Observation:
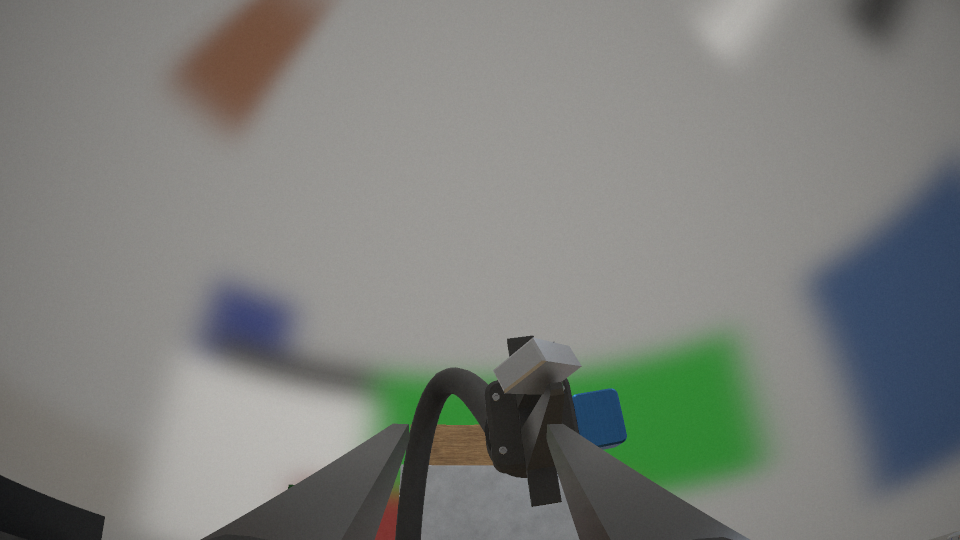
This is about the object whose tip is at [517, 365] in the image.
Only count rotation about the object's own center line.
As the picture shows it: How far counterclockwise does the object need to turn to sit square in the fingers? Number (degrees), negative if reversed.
-17

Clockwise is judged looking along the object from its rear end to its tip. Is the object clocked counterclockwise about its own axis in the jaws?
No

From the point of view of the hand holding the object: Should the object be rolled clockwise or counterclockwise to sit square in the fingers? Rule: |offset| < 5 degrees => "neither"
Counterclockwise
